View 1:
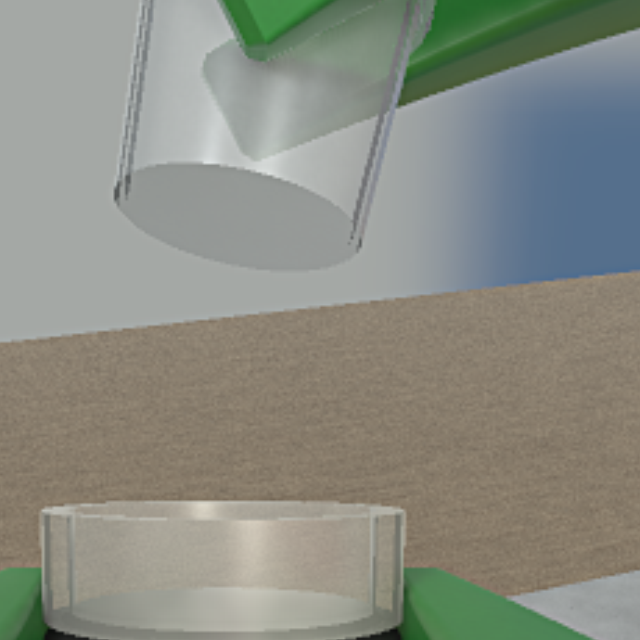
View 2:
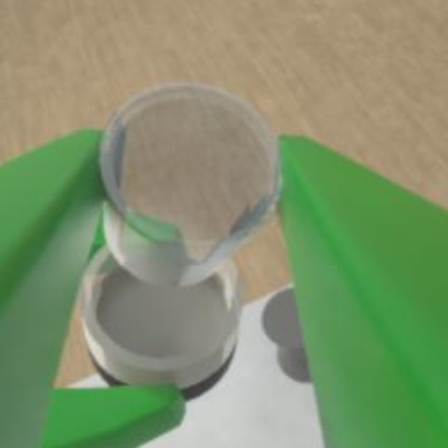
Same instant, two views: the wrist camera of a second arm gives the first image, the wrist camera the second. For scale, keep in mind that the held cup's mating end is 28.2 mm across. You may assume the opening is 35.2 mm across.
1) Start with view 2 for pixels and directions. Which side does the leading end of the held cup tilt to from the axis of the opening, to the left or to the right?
left

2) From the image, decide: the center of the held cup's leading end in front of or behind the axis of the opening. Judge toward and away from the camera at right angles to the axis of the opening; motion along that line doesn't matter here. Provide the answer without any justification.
in front

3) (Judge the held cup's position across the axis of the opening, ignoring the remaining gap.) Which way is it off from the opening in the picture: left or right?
Right

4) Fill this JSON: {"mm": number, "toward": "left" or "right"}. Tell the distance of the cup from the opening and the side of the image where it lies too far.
{"mm": 2.1, "toward": "right"}

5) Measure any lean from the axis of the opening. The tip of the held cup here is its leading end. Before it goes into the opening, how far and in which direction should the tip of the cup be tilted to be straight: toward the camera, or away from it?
12° toward the camera

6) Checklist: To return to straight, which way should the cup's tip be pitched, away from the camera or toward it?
The tip should be pitched 12° toward the camera.
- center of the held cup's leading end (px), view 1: (237, 222)
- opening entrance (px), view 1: (222, 509)
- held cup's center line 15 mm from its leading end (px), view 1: (262, 93)
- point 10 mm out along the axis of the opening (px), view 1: (222, 420)
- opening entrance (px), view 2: (161, 291)
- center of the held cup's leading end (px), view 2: (169, 223)
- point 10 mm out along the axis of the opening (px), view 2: (160, 270)
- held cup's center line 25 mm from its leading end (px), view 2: (191, 168)
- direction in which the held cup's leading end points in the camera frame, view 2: [-0.17, 0.49, 0.86]
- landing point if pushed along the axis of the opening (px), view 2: (169, 298)
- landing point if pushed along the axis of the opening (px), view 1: (237, 508)

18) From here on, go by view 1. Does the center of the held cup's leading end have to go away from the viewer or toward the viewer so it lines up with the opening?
toward

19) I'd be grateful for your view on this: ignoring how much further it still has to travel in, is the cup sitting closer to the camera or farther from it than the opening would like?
farther

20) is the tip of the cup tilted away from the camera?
no

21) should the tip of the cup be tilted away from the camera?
yes
